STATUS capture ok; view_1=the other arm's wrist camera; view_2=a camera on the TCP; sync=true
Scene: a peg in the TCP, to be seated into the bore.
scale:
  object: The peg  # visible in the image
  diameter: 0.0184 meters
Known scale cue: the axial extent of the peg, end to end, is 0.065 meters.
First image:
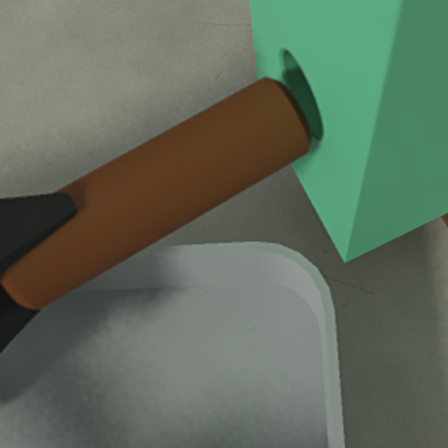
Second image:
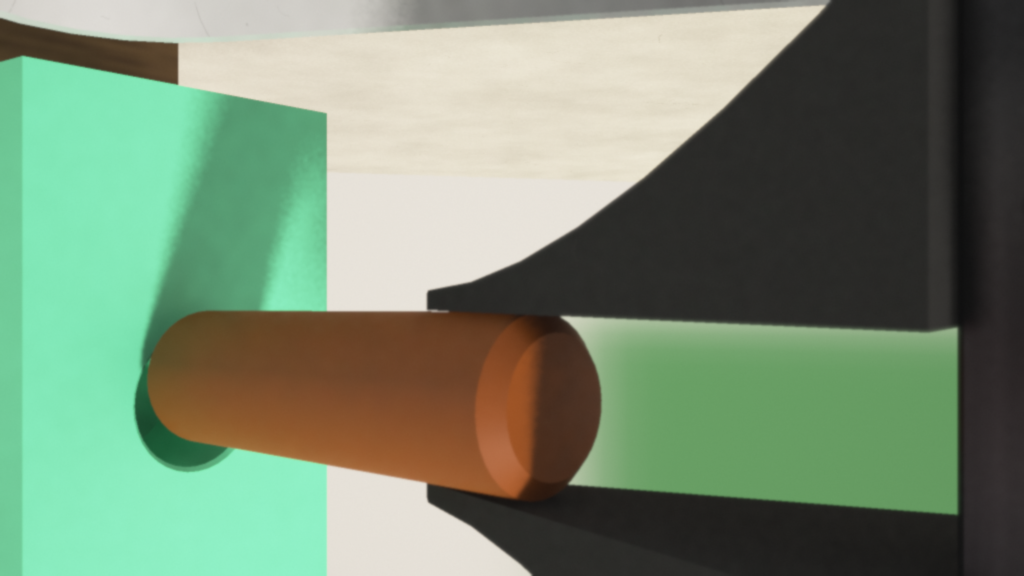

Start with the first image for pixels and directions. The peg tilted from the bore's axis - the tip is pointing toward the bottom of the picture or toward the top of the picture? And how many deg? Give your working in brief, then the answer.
Tip at (293,111)
50 mm back along its center line: (76,233)
If it were straight, that would be at (65,210)
The difference has a component of 25.9 px toward the bottom of the picture
At about 5.14 px/mm, that's 25.9 / 5.14 = 5.0 mm
Its tail end leans asin(5.0 / 50) = 6° that way, so its tip points toward the top of the picture
Answer: 6 degrees up
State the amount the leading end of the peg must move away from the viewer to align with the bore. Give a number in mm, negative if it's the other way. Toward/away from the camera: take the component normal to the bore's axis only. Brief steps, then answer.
The first image: tip at (293,111), bore at (300,95)
The second image: tip at (202,375), bore at (198,399)
Let g be the gap along the axis, d the offset away from the first image's camera, and s the offset downward in the first image
s ≈ 2.5 mm
In the first image it looks 2.7 mm out along the axis: 0.97 g + 0.23 d = 2.7
In the second image it looks -3.4 mm across the axis (down is positive): -0.96 d - 0.27 s = -3.4
Solving: g = 2.1 mm, d = 2.8 mm
Answer: -2.8
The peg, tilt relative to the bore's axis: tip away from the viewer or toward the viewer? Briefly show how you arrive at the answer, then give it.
If it were straight, the peg would be seen about 78° from end-on
It's seen about 76° from end-on
Its tail end leans 78 - 76 = 2° toward the viewer, so its tip points away from the viewer
Answer: Away
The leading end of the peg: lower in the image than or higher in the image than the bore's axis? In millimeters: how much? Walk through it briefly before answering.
Tip at (293,111), bore at (300,95)
Gap along the axis ≈ 2.1 mm
Pushed straight in, it lands at (302,107)
Its miss has a component of 11.9 px toward the bottom of the picture
Scale that way ≈ 4.83 px/mm
Offset = 11.9 / 4.83 = 2.5 mm
Answer: 2.5 mm lower
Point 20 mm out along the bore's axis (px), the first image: (211,133)
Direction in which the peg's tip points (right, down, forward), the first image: [0.84, -0.50, 0.21]
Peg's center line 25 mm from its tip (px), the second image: (308,384)
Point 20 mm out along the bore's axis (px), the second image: (291,410)
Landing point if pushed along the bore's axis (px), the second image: (192,374)
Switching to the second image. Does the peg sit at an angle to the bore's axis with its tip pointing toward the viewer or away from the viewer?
Away
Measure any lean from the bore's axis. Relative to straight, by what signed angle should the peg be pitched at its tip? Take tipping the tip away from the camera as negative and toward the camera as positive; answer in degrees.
+6°
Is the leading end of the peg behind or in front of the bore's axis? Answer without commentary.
In front
